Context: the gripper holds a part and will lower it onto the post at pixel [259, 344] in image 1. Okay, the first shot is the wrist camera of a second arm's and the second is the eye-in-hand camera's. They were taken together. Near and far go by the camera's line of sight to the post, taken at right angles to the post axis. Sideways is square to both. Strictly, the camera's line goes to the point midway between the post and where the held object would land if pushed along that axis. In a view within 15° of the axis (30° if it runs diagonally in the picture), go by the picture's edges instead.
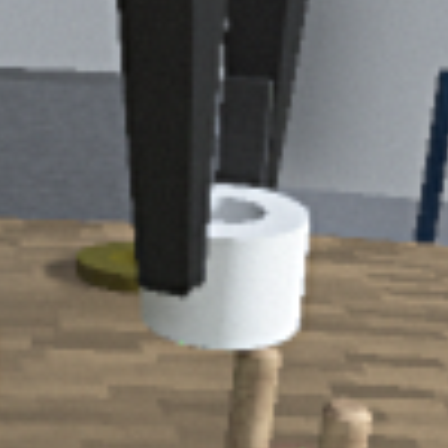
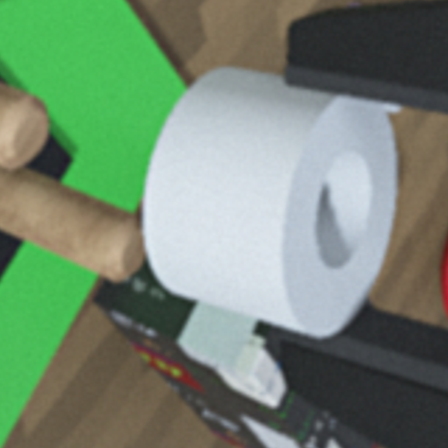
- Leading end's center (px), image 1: (219, 317)
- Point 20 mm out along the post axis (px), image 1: (273, 225)
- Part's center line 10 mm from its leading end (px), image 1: (223, 257)
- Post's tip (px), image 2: (135, 251)
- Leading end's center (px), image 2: (210, 177)
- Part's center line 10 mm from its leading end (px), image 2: (283, 194)
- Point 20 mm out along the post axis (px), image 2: (280, 315)
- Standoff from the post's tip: 6 mm
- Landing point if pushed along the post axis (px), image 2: (168, 161)
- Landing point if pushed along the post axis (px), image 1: (215, 355)
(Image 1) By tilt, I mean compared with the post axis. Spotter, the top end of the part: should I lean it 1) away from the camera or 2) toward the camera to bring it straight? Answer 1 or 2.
1
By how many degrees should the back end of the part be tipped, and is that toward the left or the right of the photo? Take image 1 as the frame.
2°, toward the right.
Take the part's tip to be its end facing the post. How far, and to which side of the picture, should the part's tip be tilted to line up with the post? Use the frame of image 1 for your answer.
2° to the left
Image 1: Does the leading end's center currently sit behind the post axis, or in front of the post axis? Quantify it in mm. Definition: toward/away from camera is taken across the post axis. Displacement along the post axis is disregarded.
7 mm in front
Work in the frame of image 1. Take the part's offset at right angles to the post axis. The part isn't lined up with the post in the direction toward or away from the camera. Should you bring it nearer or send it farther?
Farther
